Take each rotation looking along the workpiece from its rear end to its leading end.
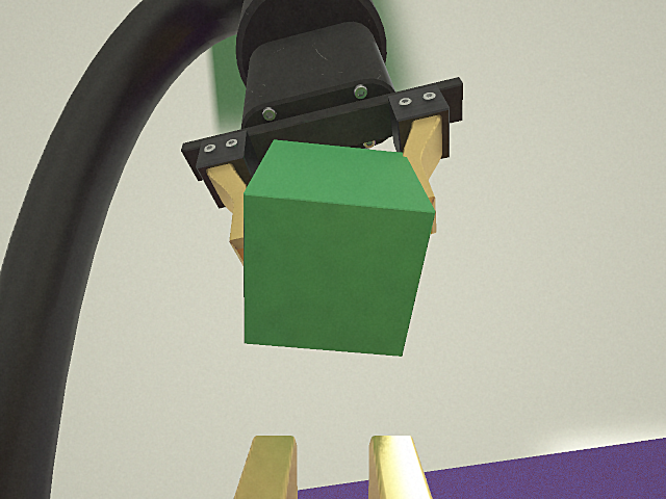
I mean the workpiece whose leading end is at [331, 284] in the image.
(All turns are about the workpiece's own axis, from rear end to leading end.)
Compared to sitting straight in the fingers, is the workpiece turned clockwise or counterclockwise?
counterclockwise
